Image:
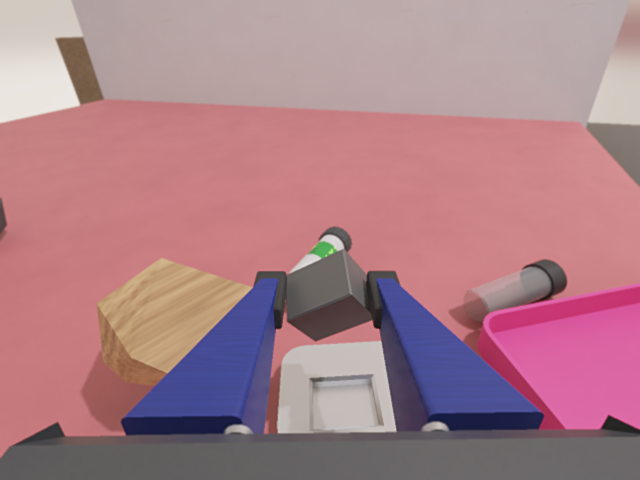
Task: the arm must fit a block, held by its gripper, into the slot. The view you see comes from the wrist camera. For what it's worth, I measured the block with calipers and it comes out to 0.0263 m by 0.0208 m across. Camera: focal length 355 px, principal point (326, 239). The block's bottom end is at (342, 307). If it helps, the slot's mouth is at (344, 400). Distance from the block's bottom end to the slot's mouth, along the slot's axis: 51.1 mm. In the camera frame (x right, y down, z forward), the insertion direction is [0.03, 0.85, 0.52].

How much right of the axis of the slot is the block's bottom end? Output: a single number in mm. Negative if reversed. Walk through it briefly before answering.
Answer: Leading end at (342, 307), slot at (344, 400)
Gap along the axis ≈ 51.1 mm
Pushed straight in, it lands at (342, 388)
Its miss has a component of 1.3 px left
Scale that way ≈ 2.15 px/mm
Offset = 1.3 / 2.15 = 0.6 mm
=> -0.6
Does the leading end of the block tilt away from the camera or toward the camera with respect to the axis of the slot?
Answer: away
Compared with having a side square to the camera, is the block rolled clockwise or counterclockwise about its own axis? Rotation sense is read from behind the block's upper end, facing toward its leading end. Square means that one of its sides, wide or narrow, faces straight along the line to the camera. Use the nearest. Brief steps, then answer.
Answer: Across its leading end, its midline runs from (315, 318) to (370, 296)
Square to the camera, that would run from (321, 332) to (362, 284)
So it's rolled about 33° clockwise
=> clockwise
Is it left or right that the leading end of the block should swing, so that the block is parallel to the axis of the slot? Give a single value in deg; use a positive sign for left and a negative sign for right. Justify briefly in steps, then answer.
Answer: Leading end at (342, 307)
20 mm back along its center line: (315, 284)
If it were straight, that would be at (341, 267)
The difference has a component of 25.7 px left
At about 2.74 px/mm, that's 25.7 / 2.74 = 9.4 mm
Its upper end leans asin(9.4 / 20) = 28° that way, so its leading end points right
=> 28
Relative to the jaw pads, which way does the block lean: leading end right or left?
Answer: right
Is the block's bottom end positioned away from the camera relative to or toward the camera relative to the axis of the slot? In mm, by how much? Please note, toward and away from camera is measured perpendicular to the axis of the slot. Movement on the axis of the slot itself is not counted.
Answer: away, 6.0 mm
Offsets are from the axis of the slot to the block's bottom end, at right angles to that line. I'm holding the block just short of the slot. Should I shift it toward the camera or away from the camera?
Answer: I should shift it toward the camera.
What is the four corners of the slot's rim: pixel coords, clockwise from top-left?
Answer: (312, 380), (371, 376), (380, 422), (313, 427)
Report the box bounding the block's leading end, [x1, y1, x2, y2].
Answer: [313, 276, 375, 340]
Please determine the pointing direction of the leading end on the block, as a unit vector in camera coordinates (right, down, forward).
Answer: [0.50, 0.55, 0.66]
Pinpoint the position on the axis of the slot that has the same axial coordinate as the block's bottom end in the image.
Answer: (343, 318)
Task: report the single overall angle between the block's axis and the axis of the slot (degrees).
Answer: 34 degrees
